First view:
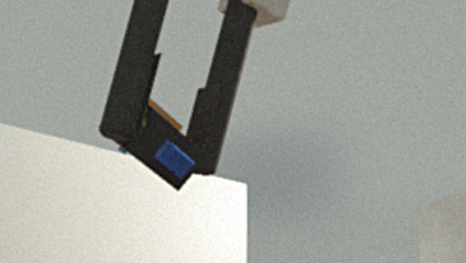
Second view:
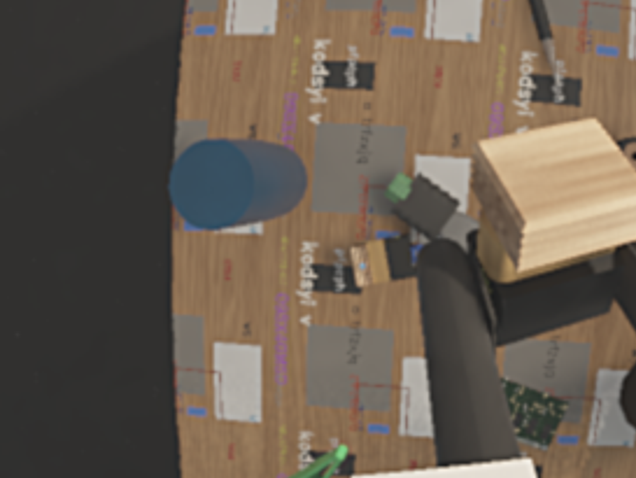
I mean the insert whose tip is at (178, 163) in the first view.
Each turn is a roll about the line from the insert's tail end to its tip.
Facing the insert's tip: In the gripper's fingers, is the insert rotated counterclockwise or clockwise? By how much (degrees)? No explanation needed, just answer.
Clockwise, 14°

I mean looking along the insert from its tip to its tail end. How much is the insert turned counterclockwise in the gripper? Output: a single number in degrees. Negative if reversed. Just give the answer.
-14

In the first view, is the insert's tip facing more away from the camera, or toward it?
Toward

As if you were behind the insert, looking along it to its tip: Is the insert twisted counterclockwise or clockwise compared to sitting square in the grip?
Counterclockwise

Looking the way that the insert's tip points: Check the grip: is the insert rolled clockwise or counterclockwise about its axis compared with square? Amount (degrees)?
Counterclockwise, 14°
